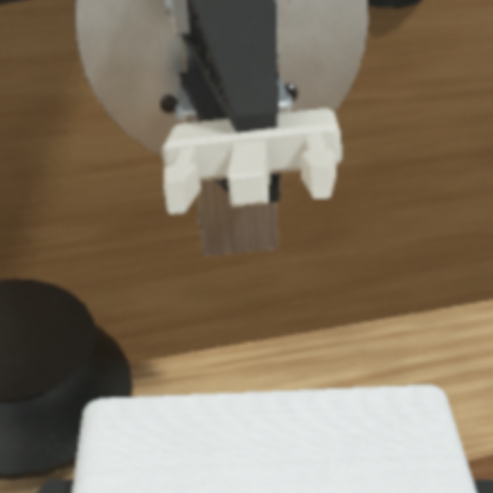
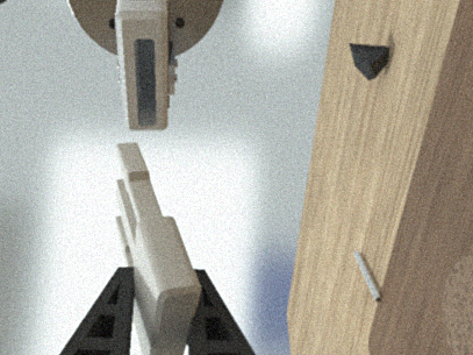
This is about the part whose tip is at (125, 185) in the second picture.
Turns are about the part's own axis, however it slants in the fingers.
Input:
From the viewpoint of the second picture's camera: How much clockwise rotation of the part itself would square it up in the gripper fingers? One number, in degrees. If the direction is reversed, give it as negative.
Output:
-4
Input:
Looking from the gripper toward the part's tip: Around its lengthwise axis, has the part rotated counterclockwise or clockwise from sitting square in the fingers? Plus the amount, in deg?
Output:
4° clockwise
